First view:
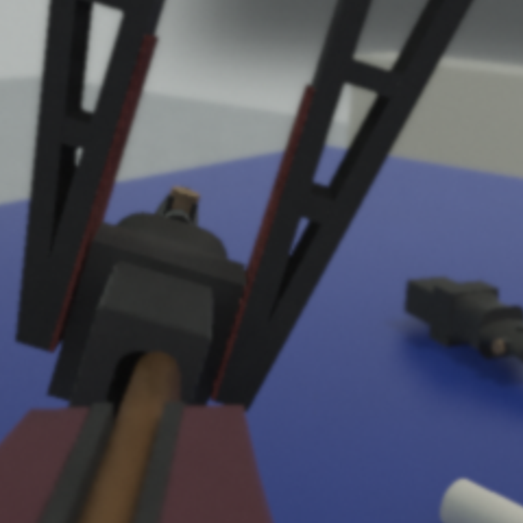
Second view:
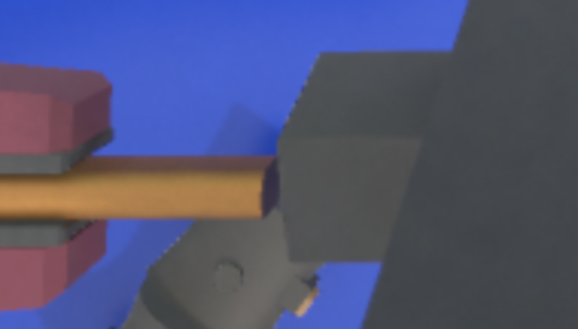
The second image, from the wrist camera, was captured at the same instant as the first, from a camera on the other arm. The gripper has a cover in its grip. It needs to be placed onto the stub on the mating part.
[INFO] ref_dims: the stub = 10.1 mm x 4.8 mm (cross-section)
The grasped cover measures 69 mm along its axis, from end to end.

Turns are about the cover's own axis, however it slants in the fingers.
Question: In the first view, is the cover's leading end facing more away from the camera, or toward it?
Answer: Toward

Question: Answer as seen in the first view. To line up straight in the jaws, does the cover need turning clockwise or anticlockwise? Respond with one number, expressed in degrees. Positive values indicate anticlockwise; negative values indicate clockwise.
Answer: 0
